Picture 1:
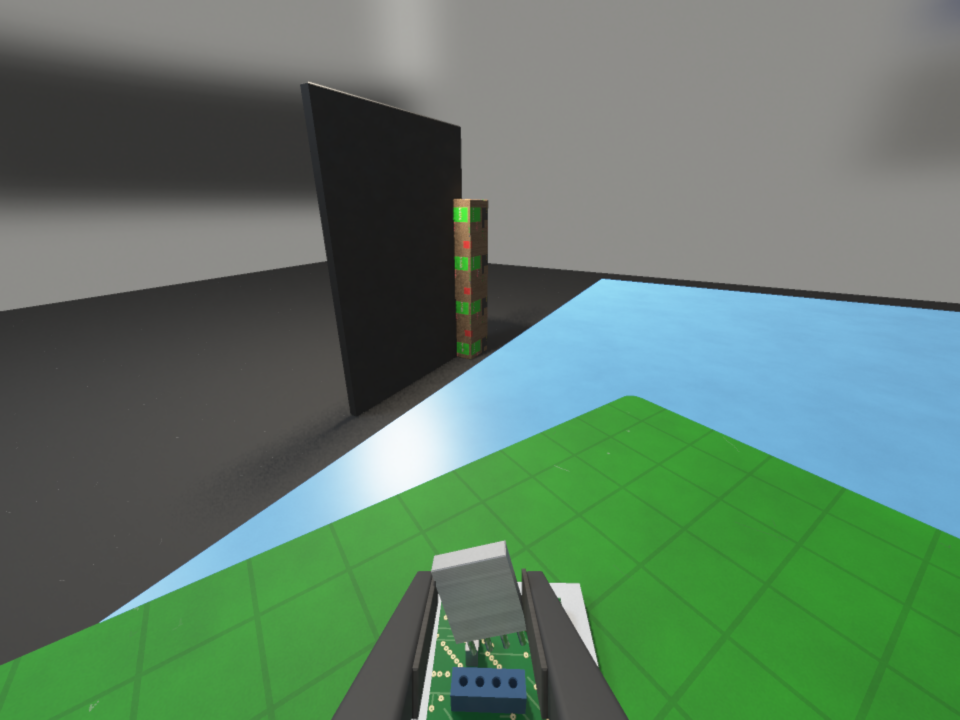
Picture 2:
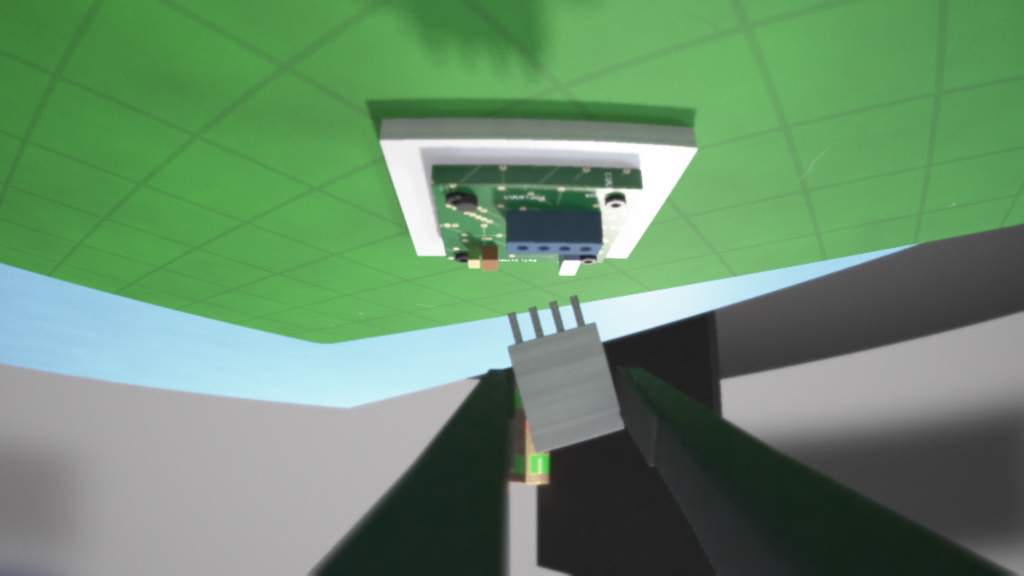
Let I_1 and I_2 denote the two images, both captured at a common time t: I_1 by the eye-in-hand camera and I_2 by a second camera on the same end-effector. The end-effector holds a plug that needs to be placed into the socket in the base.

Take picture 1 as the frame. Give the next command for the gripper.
Tilt the plug's rear end 16° right and 9° closer to the camera, pivoting on its tip. Shift the plug 3 mm left and 2 mm closer to the camera. Then guide it straight in.
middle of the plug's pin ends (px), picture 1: (498, 647)
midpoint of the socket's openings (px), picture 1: (488, 682)
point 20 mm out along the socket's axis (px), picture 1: (489, 640)
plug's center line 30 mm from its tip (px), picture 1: (471, 564)
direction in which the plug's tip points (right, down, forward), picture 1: [0.26, 0.94, 0.22]
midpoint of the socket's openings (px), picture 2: (554, 248)
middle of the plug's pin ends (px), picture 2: (542, 304)
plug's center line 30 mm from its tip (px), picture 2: (575, 426)
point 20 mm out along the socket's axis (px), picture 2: (556, 330)
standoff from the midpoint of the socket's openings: 13 mm
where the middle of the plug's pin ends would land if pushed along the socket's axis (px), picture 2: (541, 251)
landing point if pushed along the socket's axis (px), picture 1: (497, 673)
